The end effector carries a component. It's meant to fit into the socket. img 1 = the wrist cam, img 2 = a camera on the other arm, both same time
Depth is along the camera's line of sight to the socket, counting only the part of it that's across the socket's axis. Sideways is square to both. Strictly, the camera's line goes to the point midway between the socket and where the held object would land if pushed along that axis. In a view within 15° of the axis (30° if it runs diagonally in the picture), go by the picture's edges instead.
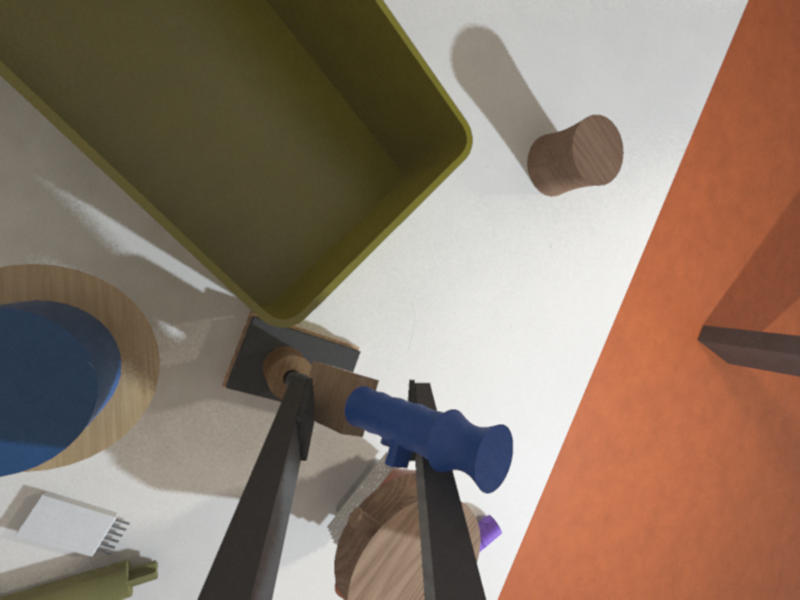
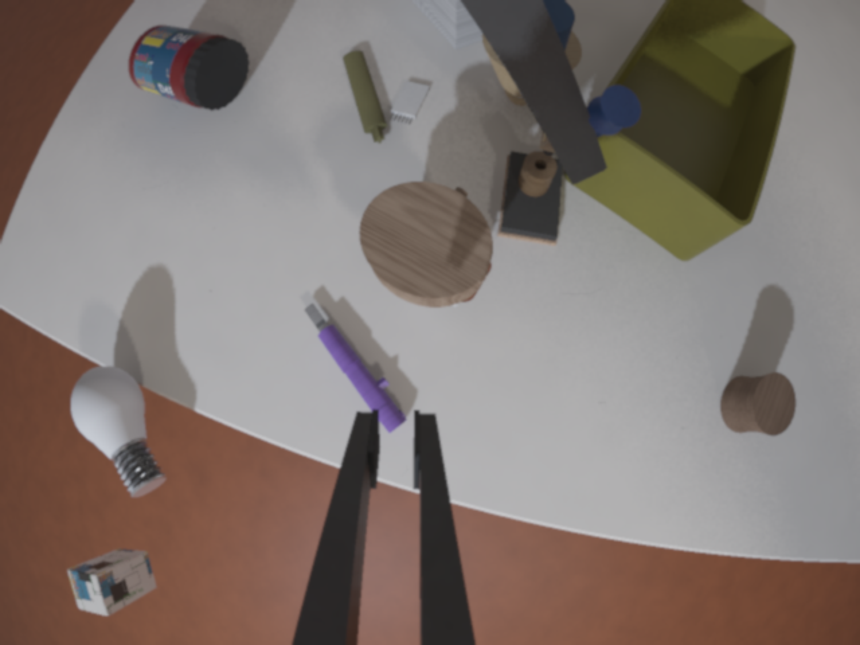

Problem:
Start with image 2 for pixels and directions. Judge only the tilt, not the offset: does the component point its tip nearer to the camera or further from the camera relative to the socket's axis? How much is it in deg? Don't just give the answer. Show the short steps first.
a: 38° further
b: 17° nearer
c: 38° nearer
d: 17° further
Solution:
Tip at (548, 150)
50 mm back along its center line: (583, 128)
If it were straight, that would be at (572, 89)
The difference has a component of 26.7 px nearer to the camera
At about 1.78 px/mm, that's 26.7 / 1.78 = 15.0 mm
Its rear end leans asin(15.0 / 50) = 17° that way, so its tip points further from the camera
Answer: d

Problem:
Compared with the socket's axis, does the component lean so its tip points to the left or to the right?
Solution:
Left

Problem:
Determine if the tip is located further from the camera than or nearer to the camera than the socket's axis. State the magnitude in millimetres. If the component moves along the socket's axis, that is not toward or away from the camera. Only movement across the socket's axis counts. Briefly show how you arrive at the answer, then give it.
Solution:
Image 2: tip at (548, 150), socket at (540, 164)
Image 1: tip at (292, 379), socket at (291, 378)
Let g be the gap along the axis, d the offset away from image 2's camera, and s the offset to the right in image 2
s ≈ 1.1 mm
In image 2 it looks 8.5 mm out along the axis: 0.53 g + 0.85 d = 8.5
In image 1 it looks 0.6 mm out along the axis: 0.28 g - 0.88 d - 0.4 s = 0.6
Solving: g = 11.9 mm, d = 2.6 mm
Answer: Further, 2.6 mm
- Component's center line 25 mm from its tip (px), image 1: (332, 395)
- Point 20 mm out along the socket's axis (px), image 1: (300, 391)
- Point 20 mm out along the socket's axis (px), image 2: (548, 145)
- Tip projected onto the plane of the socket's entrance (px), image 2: (544, 161)
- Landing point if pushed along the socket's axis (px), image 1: (287, 372)
